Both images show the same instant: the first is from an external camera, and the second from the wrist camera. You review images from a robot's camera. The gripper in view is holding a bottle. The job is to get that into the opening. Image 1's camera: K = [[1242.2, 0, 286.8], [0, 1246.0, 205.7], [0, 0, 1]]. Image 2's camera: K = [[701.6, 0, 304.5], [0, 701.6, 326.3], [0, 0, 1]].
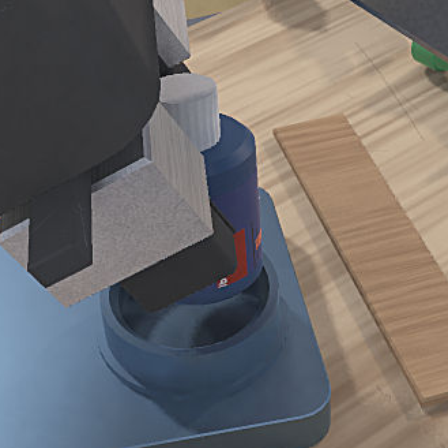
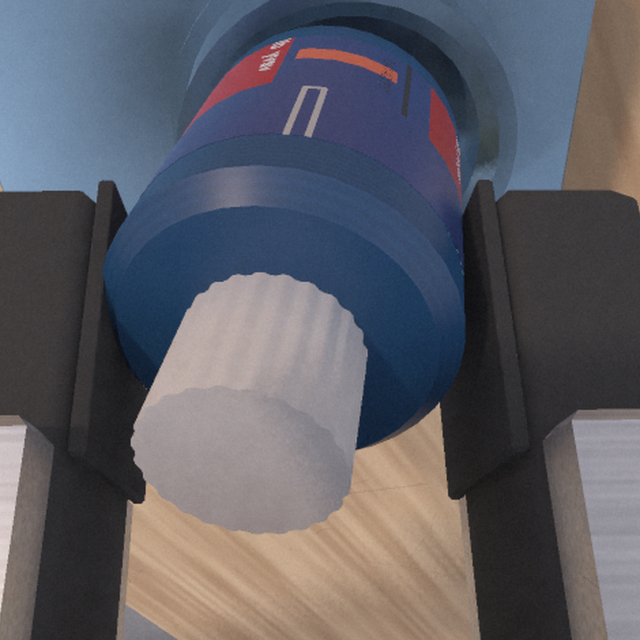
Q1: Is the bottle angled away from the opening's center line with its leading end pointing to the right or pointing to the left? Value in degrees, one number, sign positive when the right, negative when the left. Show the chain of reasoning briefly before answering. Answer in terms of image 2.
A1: Leading end at (330, 152)
30 mm back along its center line: (286, 304)
If it were straight, that would be at (348, 304)
The difference has a component of 61.3 px to the left
At about 11.63 px/mm, that's 61.3 / 11.63 = 5.3 mm
Its rear end leans asin(5.3 / 30) = 10° that way, so its leading end points to the right
Answer: +10
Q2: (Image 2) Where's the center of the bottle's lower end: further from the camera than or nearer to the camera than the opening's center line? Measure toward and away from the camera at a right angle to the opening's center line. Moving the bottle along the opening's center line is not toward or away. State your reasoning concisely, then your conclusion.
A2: Image 2: leading end at (330, 152), opening at (346, 163)
Image 1: leading end at (199, 272), opening at (189, 288)
Let g be the gap along the axis, d the offset away from image 2's camera, and s the offset to the right in image 2
s ≈ -1.7 mm
In image 2 it looks -1.6 mm out along the axis: 0.44 g + 0.9 d + 0.02 s = -1.6
In image 1 it looks 3.5 mm out along the axis: 0.7 g - 0.12 d - 0.7 s = 3.5
Solving: g = 2.8 mm, d = -3.1 mm
Answer: Nearer
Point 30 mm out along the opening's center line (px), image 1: (180, 192)
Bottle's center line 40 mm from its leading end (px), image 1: (185, 121)
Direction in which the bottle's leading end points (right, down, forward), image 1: [0.04, 0.85, 0.52]
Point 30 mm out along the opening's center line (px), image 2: (369, 310)
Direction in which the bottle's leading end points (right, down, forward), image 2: [0.15, -0.63, 0.76]
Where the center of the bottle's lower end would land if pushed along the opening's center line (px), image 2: (329, 142)
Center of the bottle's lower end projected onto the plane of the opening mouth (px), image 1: (200, 281)
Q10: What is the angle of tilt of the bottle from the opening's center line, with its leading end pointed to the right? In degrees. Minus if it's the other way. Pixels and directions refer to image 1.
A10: +1
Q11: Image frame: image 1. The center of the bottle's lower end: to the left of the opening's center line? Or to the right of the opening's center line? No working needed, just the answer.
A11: Right
